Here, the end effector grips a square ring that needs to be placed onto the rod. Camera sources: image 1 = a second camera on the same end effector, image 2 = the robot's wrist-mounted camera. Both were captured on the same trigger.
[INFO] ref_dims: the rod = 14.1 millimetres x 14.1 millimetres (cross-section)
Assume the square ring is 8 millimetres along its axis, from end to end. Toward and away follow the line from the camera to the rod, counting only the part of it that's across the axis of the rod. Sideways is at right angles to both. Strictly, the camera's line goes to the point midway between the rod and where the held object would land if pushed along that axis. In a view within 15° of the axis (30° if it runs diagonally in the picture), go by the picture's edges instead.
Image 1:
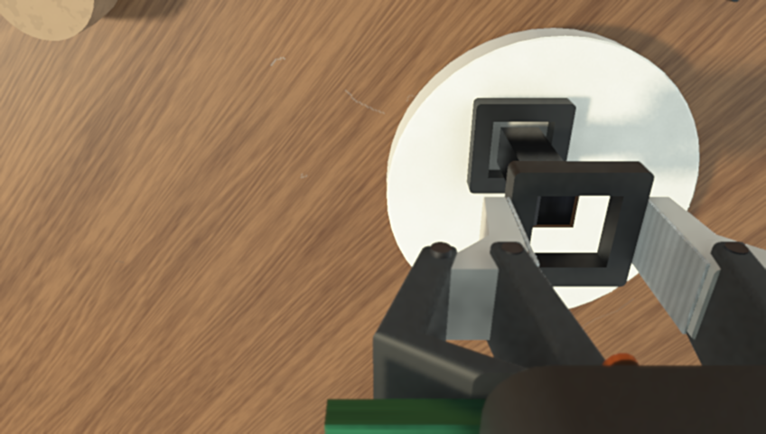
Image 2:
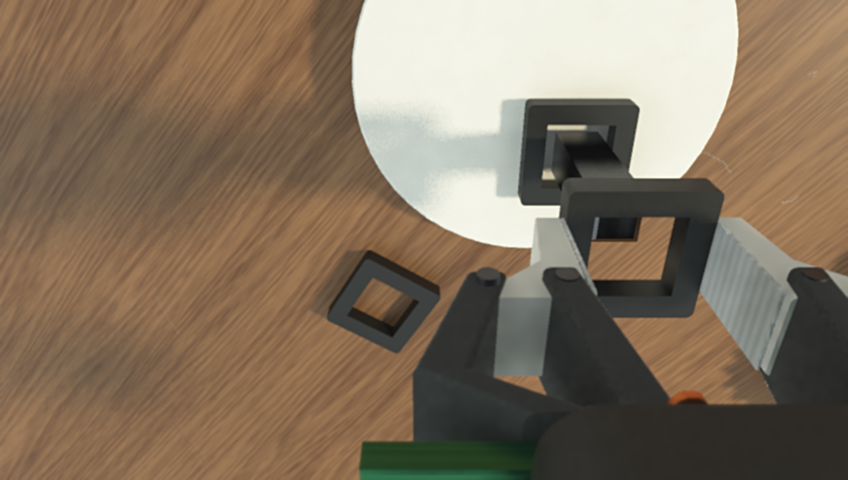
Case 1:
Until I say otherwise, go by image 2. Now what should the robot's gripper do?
It's lined up and straight, so push it straight on.
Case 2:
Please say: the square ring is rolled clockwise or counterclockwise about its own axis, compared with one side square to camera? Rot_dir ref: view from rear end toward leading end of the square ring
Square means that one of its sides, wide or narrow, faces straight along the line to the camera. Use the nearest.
clockwise
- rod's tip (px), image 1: [555, 210]
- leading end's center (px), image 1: [564, 218]
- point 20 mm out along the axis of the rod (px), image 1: [577, 246]
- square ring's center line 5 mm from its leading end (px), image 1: [570, 228]
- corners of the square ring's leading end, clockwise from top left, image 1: [508, 160], [643, 160], [615, 271], [495, 271]
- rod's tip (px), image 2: [617, 222]
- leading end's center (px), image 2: [625, 242]
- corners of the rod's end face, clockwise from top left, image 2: [601, 204], [640, 204], [633, 238], [595, 238]
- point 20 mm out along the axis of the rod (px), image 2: [641, 261]
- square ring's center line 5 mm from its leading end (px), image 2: [631, 252]
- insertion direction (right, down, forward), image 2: [0.00, -0.49, 0.87]
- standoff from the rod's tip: 8.0 mm
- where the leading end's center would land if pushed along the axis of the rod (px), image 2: [616, 227]
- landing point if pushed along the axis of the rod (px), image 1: [556, 205]
